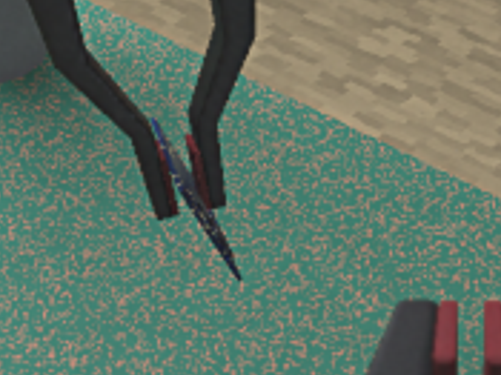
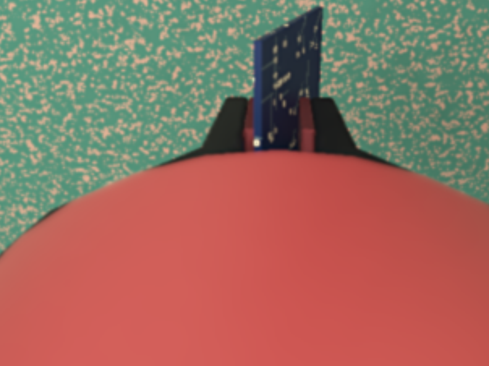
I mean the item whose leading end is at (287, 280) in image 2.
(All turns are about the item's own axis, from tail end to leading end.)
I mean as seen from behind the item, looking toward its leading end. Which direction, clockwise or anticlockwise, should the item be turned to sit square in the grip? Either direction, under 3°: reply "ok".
anticlockwise
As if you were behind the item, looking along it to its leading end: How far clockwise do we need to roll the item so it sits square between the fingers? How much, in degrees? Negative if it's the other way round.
-19.9
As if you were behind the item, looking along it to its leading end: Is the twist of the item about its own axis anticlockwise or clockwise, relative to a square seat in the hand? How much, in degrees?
clockwise, 19.9°
